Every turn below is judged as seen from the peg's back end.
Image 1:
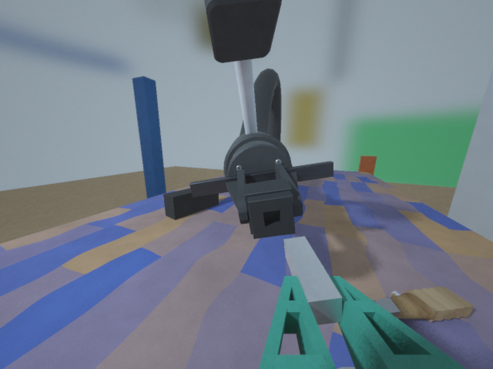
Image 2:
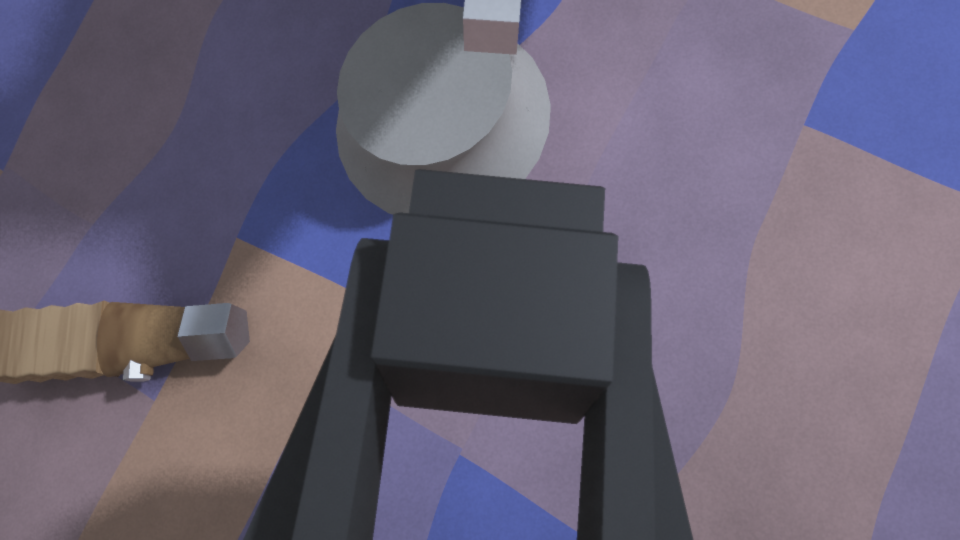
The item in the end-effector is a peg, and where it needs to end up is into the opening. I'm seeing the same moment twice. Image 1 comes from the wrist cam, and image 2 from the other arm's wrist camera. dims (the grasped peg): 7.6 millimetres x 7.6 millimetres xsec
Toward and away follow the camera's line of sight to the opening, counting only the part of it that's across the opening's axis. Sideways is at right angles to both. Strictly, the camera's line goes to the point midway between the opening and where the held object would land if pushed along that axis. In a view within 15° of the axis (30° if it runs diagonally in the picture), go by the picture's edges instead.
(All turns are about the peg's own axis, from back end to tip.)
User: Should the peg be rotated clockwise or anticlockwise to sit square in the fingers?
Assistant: clockwise
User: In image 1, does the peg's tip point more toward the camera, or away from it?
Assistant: away
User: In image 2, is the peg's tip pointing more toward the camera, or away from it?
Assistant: toward
